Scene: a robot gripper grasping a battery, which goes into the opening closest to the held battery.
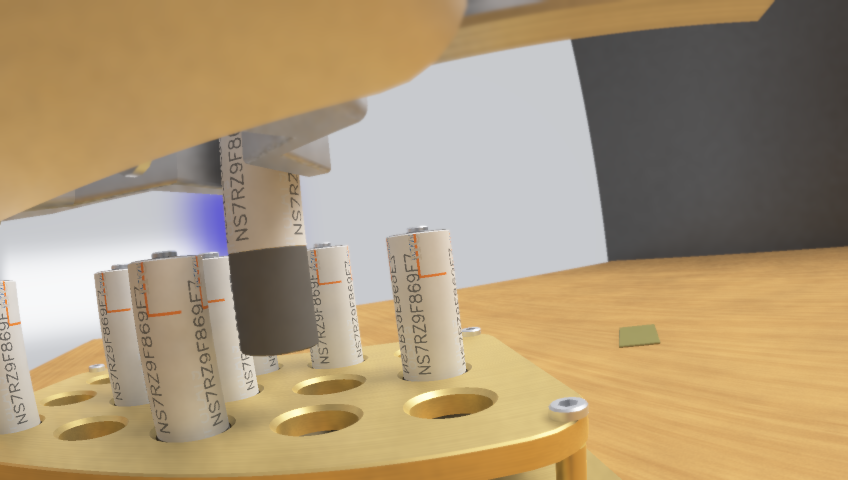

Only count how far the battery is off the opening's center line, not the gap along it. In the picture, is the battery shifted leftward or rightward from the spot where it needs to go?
It's shifted leftward.
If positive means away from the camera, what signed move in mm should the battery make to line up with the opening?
-3.1 mm
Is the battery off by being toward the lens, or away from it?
Away from the lens, 3.1 mm.
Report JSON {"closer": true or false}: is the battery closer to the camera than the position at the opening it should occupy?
{"closer": false}
